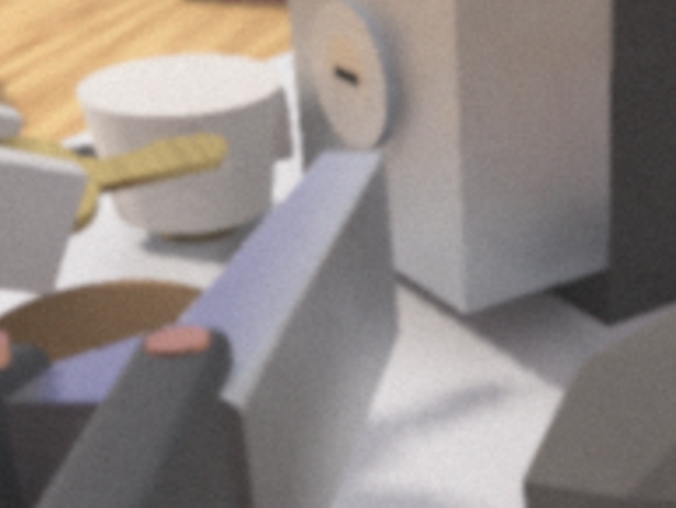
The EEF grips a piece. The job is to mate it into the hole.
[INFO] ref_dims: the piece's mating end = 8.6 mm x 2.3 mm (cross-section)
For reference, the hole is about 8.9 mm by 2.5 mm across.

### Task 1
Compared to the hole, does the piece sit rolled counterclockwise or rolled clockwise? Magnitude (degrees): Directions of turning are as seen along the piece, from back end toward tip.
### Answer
Can't tell exactly from this view: somewhere between 26° clockwise and 7° counterclockwise. A closer look or another angle would help.
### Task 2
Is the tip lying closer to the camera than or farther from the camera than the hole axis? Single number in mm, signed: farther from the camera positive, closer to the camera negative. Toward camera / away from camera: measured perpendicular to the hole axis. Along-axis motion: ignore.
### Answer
3.1
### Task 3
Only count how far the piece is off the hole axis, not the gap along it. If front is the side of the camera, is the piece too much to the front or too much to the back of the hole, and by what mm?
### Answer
Too much to the back, 3.1 mm.
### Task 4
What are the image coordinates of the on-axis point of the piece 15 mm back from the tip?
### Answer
[140, 163]
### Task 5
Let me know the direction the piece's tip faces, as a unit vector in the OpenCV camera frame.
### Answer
[0.76, -0.25, 0.60]
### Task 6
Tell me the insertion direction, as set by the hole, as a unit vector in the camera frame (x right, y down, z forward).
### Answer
[0.76, -0.25, 0.60]
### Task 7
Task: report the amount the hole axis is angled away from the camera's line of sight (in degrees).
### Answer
63
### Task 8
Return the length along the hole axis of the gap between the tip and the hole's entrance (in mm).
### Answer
24.0
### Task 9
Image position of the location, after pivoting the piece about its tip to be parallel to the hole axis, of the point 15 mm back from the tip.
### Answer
[140, 163]
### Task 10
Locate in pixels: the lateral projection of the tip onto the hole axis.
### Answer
[221, 101]
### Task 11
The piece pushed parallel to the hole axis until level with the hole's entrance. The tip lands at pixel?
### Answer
[348, 117]
